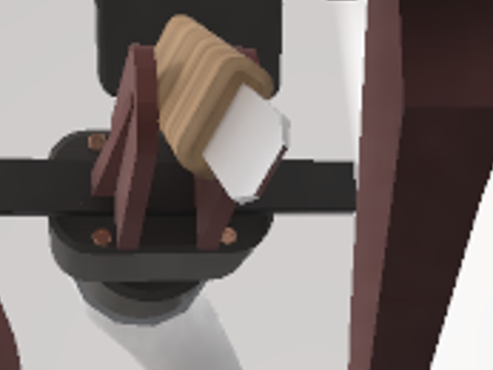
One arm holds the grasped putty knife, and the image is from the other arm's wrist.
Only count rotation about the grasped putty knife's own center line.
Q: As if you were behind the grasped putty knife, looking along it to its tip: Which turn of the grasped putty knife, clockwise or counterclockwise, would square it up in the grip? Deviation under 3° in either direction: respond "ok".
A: clockwise
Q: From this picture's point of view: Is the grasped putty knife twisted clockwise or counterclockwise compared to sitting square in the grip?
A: clockwise
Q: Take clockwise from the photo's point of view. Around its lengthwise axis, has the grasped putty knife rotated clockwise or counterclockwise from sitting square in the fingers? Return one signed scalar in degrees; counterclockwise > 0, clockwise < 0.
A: -29.8
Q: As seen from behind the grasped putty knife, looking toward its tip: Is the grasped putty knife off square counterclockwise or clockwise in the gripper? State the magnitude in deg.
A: counterclockwise, 29.8°
